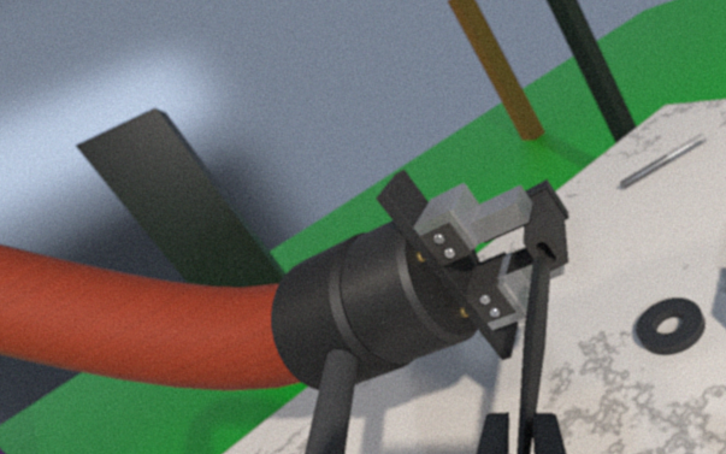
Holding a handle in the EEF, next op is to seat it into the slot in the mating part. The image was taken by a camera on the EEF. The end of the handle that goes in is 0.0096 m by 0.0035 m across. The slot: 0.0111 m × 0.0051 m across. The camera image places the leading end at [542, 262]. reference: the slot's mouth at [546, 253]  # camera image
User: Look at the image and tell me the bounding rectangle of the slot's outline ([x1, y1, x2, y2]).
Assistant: [535, 241, 556, 264]
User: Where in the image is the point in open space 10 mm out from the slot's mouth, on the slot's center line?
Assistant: [546, 268]
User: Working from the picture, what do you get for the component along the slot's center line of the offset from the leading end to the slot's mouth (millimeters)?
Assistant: 8.6 mm
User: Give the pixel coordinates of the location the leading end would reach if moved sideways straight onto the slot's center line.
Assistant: [546, 265]
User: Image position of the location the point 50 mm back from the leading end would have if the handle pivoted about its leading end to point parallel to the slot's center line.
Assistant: [542, 364]
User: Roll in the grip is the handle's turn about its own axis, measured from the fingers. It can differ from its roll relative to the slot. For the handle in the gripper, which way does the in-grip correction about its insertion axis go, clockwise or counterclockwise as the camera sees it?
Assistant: clockwise
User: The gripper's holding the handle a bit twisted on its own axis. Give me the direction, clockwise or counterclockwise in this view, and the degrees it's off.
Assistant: Counterclockwise, 31°
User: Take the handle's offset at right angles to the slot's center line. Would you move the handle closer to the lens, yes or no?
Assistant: No
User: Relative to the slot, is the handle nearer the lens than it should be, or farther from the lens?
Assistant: Nearer
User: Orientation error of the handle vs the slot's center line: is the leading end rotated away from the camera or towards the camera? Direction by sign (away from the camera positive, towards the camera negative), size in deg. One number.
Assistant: -2
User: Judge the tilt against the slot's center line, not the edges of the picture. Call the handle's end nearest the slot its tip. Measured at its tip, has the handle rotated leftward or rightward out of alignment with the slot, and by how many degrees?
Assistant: Rightward, 4°
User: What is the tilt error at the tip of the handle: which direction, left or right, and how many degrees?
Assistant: Right, 4°
